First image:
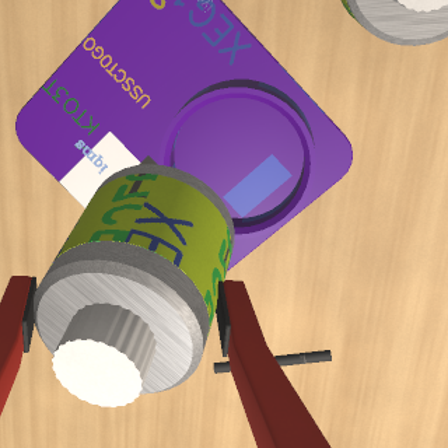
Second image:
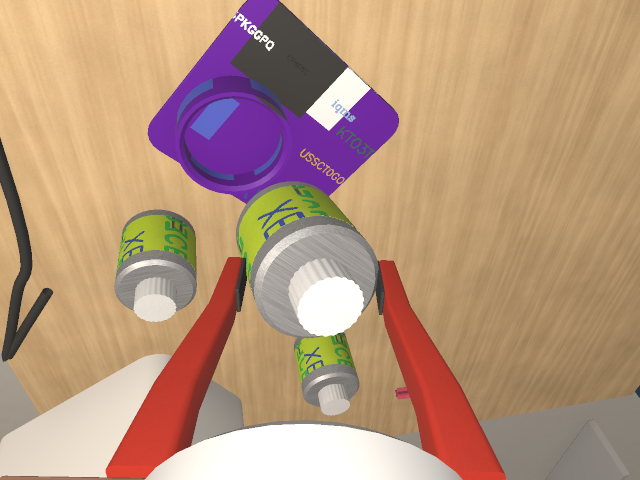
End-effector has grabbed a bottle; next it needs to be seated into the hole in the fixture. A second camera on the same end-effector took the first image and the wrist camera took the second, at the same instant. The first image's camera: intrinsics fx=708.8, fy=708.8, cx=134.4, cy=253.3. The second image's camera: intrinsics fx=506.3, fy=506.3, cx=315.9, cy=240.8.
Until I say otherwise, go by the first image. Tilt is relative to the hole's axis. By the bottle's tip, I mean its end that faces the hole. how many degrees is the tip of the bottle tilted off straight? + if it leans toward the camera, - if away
+16°
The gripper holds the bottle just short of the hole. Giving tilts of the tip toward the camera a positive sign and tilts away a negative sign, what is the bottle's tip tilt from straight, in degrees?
+16°
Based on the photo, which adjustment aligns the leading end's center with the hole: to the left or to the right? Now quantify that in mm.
Right, 15.4 mm
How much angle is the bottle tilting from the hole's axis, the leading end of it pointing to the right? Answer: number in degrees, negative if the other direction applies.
1
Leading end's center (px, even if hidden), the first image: [162, 225]
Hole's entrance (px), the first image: [235, 166]
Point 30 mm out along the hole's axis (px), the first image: [229, 190]
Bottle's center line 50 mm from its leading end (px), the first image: [107, 348]
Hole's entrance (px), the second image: [235, 146]
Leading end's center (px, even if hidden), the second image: [287, 229]
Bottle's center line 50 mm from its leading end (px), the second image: [323, 293]
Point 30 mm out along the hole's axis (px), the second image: [239, 180]
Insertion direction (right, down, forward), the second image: [-0.19, -0.65, 0.74]
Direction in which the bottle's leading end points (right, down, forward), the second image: [-0.27, -0.42, 0.87]
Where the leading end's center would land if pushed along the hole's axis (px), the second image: [267, 144]
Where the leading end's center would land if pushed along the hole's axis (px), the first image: [191, 163]
